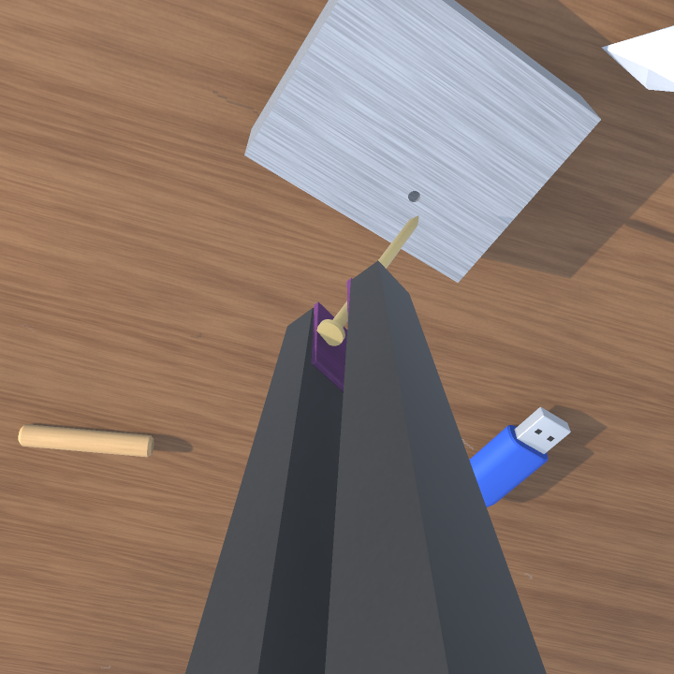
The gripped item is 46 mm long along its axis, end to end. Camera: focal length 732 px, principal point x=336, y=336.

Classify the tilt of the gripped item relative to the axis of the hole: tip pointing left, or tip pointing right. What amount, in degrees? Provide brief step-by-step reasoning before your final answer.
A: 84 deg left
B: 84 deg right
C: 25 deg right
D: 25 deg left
Tip at x=418, y=216
30 mm back along its center line: x=364, y=287
If it were straight, that would be at x=432, y=287
The difference has a component of 67.2 px left
At about 5.22 px/mm, that's 67.2 / 5.22 = 12.9 mm
Its back end leans asin(12.9 / 30) = 25° that way, so its tip points right
Answer: C
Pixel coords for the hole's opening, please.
x=414, y=196
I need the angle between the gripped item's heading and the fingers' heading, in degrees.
26 deg
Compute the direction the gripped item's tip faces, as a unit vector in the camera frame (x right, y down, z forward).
[0.43, -0.58, 0.69]
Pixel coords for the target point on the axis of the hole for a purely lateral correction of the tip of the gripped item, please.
x=418, y=216
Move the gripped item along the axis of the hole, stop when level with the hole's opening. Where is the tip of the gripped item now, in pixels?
x=414, y=196
